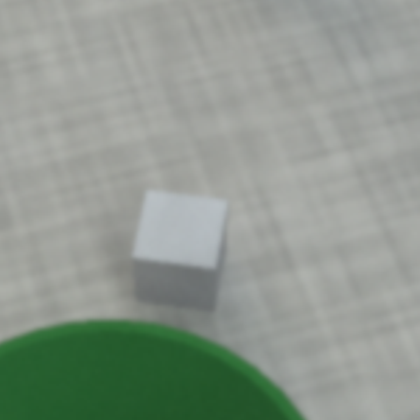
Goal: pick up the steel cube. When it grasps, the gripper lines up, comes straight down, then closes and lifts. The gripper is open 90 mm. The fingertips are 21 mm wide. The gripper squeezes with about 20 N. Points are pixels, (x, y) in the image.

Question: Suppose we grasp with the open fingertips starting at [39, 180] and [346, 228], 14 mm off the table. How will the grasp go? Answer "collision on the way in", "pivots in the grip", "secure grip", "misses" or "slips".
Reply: secure grip
